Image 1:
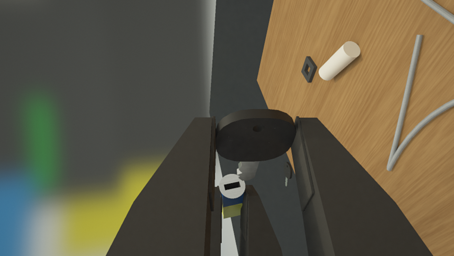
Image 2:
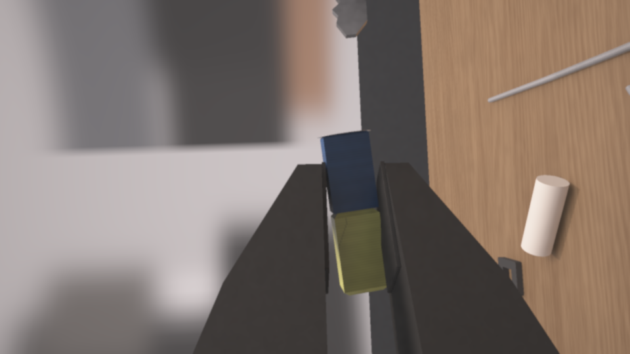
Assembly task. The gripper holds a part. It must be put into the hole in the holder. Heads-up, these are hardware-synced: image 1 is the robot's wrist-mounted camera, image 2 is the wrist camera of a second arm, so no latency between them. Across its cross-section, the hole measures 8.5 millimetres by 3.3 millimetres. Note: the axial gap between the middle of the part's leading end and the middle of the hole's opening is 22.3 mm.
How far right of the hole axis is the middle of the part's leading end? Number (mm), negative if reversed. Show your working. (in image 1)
Tip at (244, 177), hole at (232, 185)
Gap along the axis ≈ 22.3 mm
Pushed straight in, it lands at (242, 197)
Its miss has a component of 10.8 px right
Scale that way ≈ 1.91 px/mm
Offset = 10.8 / 1.91 = 5.7 mm
Final answer: 5.7

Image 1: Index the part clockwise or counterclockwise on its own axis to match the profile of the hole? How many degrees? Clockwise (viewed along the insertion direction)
Counterclockwise, 10°

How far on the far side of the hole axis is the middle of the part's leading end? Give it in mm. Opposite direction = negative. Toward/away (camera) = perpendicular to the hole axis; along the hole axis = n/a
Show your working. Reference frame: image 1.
Image 1: tip at (244, 177), hole at (232, 185)
Image 2: tip at (351, 36), hole at (343, 134)
Let g be the gap along the axis, d the offset away from image 1's camera, and s the offset to the right in image 1
s ≈ 5.7 mm
In image 1 it looks 3.8 mm out along the axis: 0.42 g + 0.91 d - 0.04 s = 3.8
In image 2 it looks 22.6 mm out along the axis: 1.0 g - 0.05 d + 0.01 s = 22.6
Solving: g = 22.3 mm, d = -5.8 mm
Final answer: -5.8
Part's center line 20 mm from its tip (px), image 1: (250, 155)
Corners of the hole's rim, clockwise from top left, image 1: (223, 184), (239, 181), (240, 187), (225, 190)
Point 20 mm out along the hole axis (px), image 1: (232, 167)
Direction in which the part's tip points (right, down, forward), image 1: [-0.06, 0.60, 0.80]
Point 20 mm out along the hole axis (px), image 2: (332, 56)
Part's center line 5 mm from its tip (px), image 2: (349, 14)
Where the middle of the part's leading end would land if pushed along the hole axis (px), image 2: (363, 130)
